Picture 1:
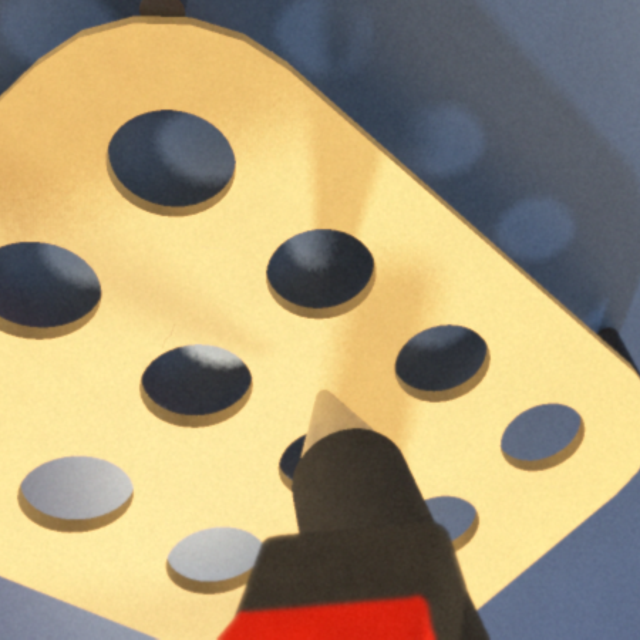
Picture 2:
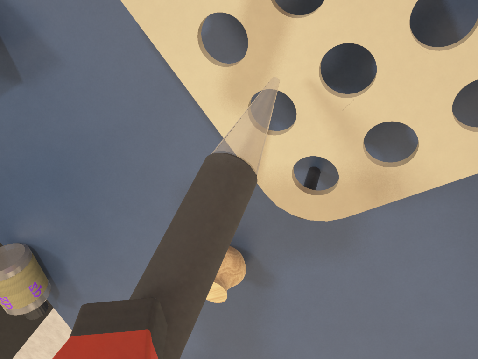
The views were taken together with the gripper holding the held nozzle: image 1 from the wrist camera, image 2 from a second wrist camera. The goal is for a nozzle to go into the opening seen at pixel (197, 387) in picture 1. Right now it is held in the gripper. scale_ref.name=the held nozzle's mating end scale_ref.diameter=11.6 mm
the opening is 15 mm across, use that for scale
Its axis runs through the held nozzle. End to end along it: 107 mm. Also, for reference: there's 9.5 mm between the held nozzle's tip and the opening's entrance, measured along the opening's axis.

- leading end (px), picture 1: x=324, y=397
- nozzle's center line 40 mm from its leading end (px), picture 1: x=361, y=515
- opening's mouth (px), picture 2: x=347, y=71
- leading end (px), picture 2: x=275, y=80
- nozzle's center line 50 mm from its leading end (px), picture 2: x=194, y=245
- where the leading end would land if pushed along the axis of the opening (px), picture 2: x=283, y=67
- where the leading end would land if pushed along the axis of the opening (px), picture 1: x=319, y=358
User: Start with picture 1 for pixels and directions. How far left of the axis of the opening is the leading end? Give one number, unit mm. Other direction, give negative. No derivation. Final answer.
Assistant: -17
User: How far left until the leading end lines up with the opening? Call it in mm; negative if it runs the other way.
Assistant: 17
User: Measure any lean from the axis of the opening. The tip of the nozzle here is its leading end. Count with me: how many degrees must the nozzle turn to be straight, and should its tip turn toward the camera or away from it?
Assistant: 20 degrees, toward the camera.
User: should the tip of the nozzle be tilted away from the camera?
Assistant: no
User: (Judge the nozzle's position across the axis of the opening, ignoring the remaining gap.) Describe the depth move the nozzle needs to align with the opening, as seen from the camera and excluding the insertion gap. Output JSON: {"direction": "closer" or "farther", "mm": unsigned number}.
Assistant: {"direction": "farther", "mm": 4}
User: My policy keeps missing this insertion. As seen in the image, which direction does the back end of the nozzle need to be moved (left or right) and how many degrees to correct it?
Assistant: Left, 2 degrees
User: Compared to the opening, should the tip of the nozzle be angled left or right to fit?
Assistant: Right.
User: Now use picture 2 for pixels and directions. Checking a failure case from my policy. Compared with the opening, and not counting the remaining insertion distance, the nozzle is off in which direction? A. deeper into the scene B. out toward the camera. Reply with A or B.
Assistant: A
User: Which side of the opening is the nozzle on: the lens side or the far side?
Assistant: the far side
